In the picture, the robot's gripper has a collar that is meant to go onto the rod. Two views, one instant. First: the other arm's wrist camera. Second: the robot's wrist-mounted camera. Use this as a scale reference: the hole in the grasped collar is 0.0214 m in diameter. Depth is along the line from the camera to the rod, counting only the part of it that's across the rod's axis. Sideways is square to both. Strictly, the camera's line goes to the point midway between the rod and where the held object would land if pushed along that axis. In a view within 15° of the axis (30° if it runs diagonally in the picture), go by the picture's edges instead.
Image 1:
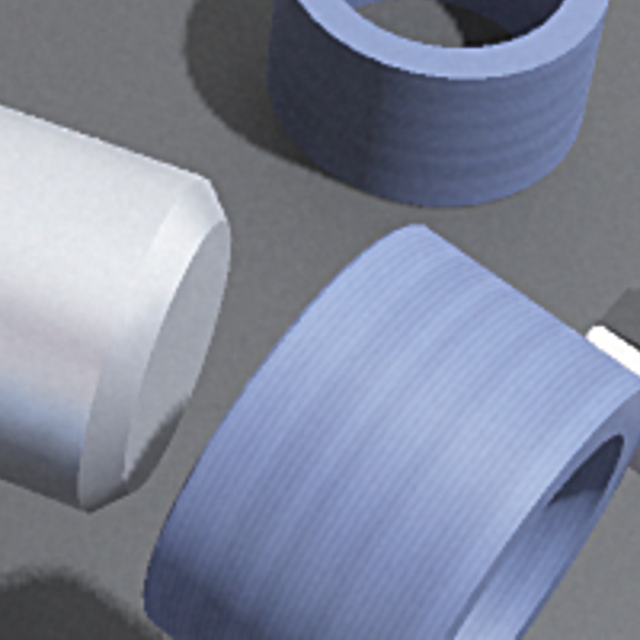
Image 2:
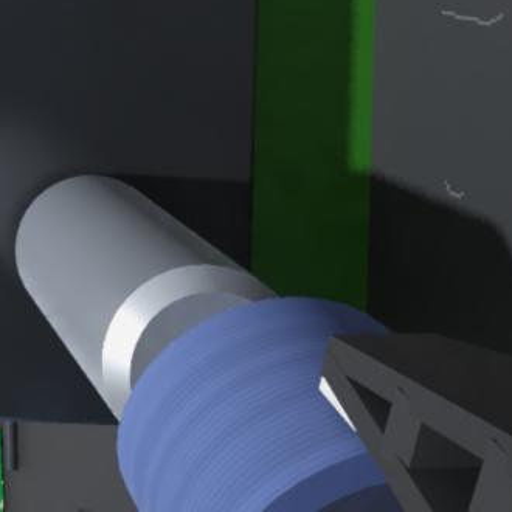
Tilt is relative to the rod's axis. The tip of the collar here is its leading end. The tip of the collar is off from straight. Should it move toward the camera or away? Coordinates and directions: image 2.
away

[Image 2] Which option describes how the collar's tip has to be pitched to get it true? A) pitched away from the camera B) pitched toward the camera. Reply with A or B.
A

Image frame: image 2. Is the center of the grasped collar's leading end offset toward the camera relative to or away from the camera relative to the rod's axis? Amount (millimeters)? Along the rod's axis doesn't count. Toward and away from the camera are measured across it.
1.4 mm away

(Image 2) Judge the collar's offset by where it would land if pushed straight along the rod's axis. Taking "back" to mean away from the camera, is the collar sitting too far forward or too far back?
too far back

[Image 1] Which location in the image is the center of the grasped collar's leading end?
(289, 420)

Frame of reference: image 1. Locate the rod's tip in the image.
(179, 355)

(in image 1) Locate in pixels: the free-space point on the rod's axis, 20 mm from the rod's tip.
(498, 475)

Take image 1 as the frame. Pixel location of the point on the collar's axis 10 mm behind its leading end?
(427, 524)

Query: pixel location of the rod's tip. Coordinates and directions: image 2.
(214, 375)

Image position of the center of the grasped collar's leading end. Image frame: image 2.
(264, 423)

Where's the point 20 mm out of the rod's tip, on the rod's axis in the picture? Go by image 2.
(332, 496)

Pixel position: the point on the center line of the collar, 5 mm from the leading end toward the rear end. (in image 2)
(297, 468)

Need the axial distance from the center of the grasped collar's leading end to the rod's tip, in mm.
7.4

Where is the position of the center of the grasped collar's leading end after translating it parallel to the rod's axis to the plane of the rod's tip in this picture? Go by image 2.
(225, 383)

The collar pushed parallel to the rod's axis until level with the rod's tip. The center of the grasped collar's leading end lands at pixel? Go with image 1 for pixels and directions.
(173, 376)
